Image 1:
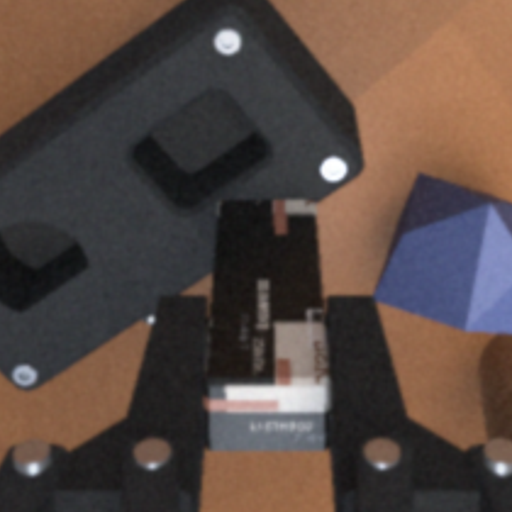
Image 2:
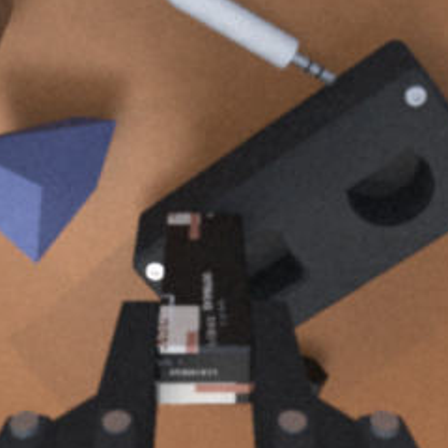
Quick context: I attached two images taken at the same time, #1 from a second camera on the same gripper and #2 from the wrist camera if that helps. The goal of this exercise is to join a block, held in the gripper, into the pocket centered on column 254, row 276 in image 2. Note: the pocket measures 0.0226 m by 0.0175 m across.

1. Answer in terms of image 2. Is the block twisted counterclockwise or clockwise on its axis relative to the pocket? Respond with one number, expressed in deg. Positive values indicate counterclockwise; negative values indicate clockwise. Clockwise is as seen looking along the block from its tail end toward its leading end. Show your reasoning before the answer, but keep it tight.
Across its leading end, its midline runs from (170, 235) to (238, 235)
Matched to the pocket, that would run from (177, 253) to (231, 217)
So it's rolled about 37° clockwise
Final answer: -37

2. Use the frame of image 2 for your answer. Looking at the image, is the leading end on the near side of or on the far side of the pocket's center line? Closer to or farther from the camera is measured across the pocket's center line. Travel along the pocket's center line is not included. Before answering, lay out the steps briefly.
Image 2: leading end at (204, 235), pocket at (254, 276)
Image 1: leading end at (267, 228), pocket at (199, 154)
Let g be the gap along the axis, d the offset away from image 2's camera, and s the offset to the right in image 2
s ≈ -12.1 mm
In image 2 it looks -11.2 mm out along the axis: 0.54 g + 0.84 d + 0.04 s = -11.2
In image 1 it looks 12.5 mm out along the axis: 0.46 g - 0.87 d + 0.18 s = 12.5
Solving: g = 3.5 mm, d = -15.0 mm
Final answer: Near side

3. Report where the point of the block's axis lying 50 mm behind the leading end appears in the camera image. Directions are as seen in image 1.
(267, 398)

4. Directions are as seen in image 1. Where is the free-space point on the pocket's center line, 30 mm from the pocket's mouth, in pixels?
(188, 236)

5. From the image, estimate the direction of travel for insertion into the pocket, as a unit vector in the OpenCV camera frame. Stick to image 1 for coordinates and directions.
[0.00, -0.36, 0.93]

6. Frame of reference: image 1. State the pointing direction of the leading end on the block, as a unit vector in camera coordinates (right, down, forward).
[0.00, -0.36, 0.93]

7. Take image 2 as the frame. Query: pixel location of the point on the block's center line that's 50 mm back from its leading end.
(204, 363)

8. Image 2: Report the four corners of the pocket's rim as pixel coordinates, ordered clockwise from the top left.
(199, 276), (269, 230), (308, 276), (239, 320)

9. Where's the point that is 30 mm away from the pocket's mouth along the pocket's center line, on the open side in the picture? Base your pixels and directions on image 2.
(261, 348)

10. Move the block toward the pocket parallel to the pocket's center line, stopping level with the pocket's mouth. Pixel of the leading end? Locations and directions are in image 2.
(204, 228)

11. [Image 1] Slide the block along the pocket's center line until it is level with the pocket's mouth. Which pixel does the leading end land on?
(267, 219)

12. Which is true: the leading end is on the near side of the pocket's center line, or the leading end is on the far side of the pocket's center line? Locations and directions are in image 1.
Far side

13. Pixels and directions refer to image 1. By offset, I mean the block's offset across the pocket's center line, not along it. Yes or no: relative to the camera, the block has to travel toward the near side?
Yes
